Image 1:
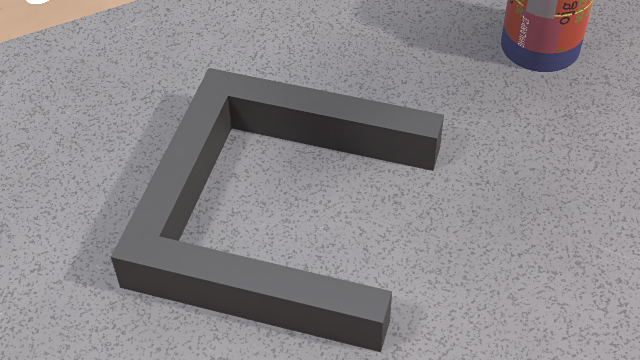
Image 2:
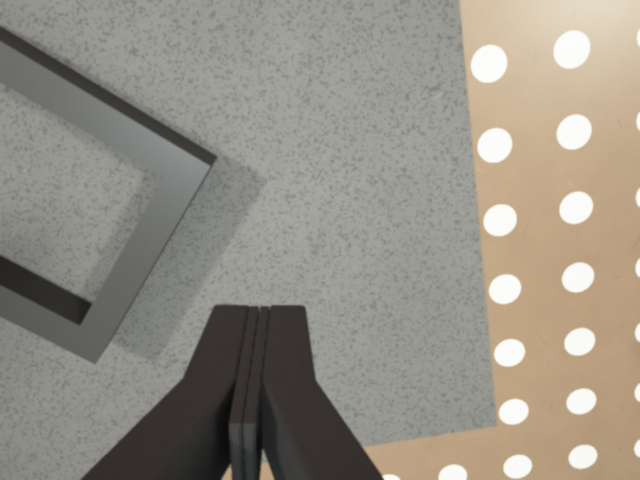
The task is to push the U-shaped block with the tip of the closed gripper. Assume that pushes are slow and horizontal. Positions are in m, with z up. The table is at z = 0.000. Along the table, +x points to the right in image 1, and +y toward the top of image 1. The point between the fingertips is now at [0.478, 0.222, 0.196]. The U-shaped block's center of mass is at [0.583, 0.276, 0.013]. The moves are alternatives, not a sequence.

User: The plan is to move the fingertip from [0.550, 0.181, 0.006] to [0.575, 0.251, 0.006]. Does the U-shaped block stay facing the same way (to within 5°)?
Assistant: Yes.

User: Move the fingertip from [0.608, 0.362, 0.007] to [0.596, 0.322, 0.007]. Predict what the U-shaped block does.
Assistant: It slides along with almost no turn.

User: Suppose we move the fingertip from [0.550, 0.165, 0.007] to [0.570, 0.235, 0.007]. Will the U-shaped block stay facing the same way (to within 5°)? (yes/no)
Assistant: yes

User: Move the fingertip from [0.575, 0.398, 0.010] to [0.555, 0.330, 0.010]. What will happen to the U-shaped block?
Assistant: It slides, and turns counterclockwise by about 10° (seen from above).

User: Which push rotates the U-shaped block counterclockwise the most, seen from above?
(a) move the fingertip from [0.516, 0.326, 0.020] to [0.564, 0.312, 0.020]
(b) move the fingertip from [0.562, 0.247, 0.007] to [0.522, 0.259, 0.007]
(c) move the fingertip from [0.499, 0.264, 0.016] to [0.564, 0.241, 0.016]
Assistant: (c)

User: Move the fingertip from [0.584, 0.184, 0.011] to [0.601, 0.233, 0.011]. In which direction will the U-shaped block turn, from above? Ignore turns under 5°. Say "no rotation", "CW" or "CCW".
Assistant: CCW

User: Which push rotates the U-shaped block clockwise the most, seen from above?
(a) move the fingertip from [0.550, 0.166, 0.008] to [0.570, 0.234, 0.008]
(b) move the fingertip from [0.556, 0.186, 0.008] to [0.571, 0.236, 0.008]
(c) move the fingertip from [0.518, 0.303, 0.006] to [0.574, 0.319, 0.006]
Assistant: (c)

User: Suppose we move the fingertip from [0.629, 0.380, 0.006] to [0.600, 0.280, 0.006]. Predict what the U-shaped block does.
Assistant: It slides, and turns clockwise by about 5° (seen from above).

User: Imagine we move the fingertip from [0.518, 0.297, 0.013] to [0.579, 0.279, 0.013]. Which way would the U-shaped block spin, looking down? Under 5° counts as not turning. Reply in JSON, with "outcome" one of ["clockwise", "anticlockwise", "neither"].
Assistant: {"outcome": "neither"}

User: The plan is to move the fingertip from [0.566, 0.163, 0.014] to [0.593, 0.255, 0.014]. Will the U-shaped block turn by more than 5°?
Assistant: Yes.
